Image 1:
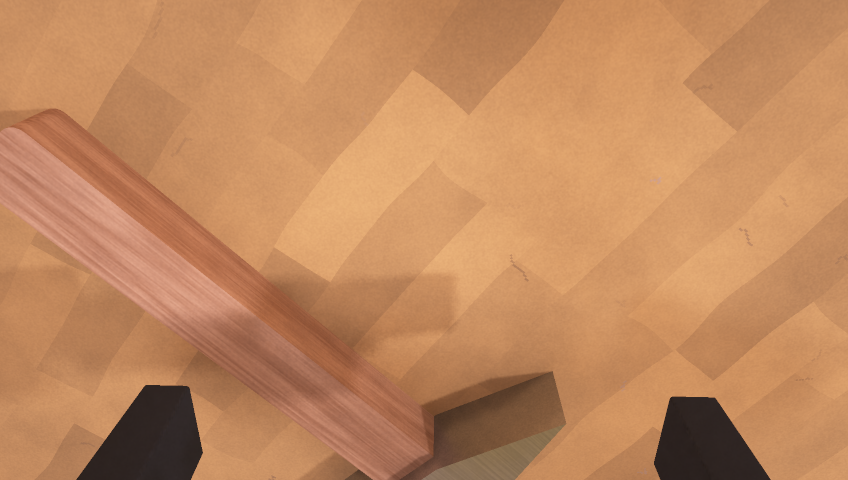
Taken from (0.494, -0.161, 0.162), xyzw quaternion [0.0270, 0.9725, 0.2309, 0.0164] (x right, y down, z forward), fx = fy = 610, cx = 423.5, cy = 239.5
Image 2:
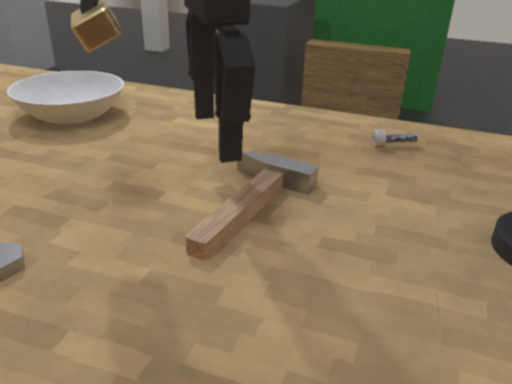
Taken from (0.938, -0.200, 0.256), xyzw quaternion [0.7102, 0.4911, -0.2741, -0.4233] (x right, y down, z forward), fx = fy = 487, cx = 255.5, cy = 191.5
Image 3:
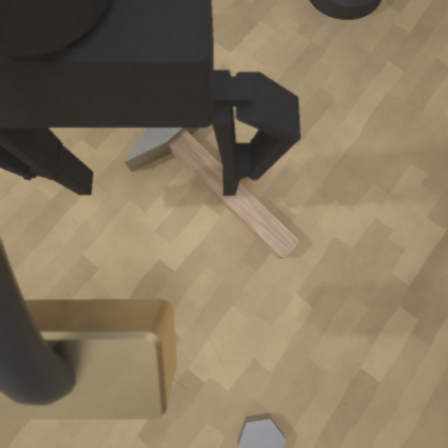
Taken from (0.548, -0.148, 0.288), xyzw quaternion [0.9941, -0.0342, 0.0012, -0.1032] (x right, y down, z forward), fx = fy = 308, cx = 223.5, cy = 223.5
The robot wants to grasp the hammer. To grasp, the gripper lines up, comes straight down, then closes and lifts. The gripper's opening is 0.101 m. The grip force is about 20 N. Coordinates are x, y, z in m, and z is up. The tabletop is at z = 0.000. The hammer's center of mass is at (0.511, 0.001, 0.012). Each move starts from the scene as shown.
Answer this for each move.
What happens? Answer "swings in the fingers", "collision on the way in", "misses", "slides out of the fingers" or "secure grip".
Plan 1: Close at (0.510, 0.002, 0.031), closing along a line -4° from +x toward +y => misses
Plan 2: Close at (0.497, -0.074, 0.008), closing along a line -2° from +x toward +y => collision on the way in
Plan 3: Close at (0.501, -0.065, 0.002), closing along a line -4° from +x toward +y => collision on the way in
